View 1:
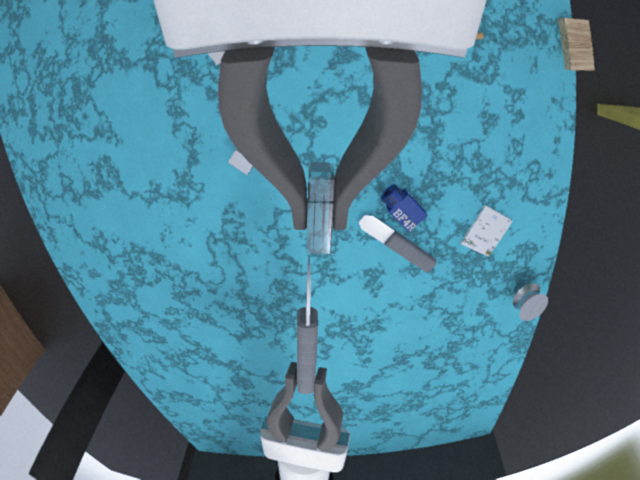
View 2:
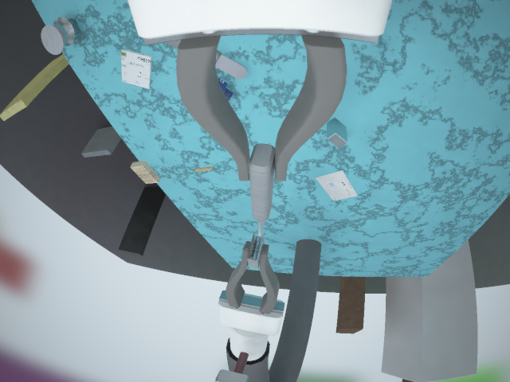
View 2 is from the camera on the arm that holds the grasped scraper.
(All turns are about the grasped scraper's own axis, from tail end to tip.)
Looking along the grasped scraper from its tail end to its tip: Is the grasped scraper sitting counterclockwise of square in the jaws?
No

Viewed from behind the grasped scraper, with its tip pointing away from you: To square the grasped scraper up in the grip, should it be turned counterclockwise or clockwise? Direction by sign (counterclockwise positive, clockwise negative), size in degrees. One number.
13.5
